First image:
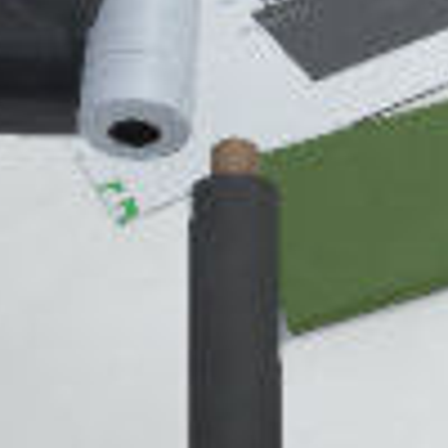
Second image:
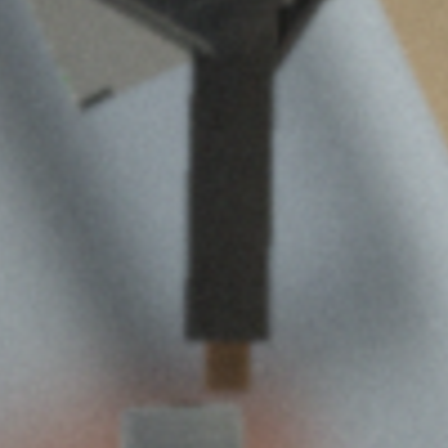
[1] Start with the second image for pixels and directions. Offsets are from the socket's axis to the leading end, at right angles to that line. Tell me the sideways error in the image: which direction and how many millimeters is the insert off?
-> Right, 4 mm
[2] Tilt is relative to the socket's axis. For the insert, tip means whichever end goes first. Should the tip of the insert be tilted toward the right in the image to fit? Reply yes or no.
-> yes
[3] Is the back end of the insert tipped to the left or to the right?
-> right
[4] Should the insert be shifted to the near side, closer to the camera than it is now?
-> Yes
